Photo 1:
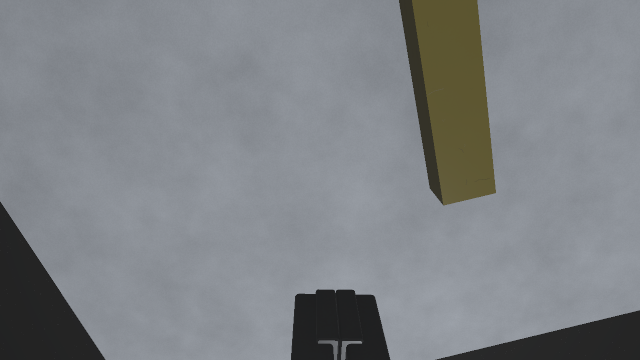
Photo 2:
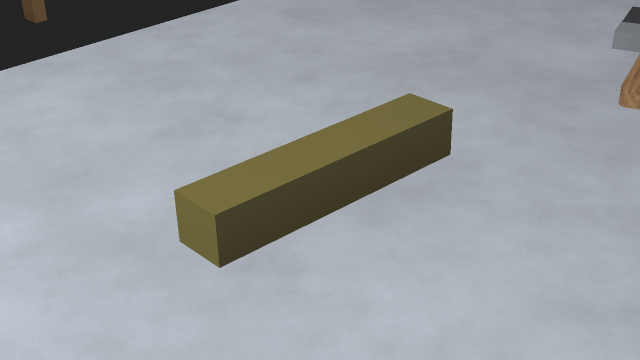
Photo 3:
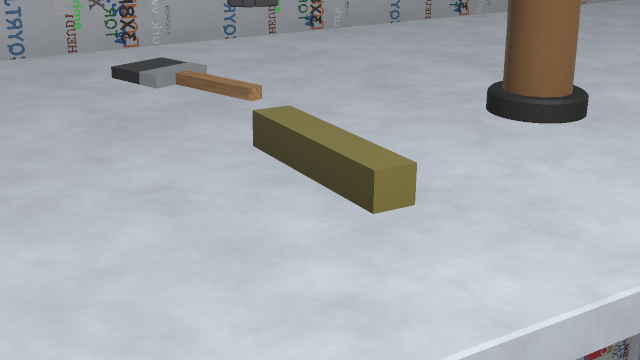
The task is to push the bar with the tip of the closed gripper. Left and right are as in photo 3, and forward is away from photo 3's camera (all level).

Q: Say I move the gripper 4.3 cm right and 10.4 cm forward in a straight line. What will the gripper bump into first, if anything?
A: Nothing
